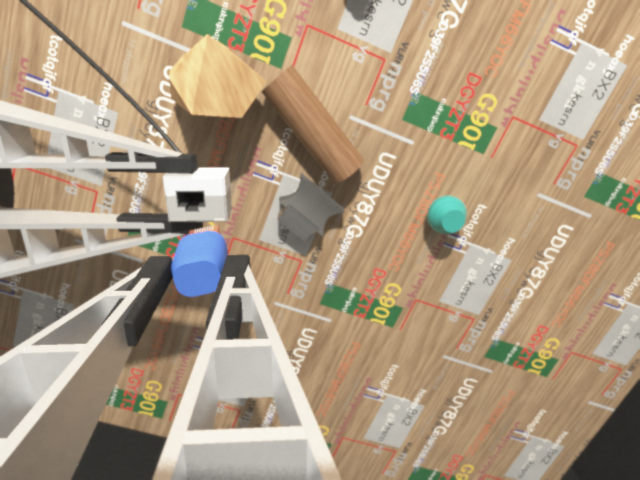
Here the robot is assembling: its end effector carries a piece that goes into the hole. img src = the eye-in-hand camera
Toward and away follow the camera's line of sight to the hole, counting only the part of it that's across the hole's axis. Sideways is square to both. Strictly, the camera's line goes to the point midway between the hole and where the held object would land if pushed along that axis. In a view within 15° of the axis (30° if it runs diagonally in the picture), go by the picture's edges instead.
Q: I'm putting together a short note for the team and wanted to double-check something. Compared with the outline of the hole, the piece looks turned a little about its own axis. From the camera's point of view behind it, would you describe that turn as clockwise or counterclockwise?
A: Counterclockwise

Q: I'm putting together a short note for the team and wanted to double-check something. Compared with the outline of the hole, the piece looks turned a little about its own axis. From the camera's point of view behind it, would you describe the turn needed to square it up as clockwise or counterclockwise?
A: Clockwise

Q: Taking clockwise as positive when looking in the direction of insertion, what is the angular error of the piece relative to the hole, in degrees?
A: -10°

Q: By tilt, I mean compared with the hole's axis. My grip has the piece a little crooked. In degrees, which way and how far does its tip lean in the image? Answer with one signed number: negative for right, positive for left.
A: 5°

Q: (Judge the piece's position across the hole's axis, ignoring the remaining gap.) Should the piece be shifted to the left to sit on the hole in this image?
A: Yes

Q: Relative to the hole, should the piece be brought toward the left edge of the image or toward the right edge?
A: It should be brought toward the left edge.
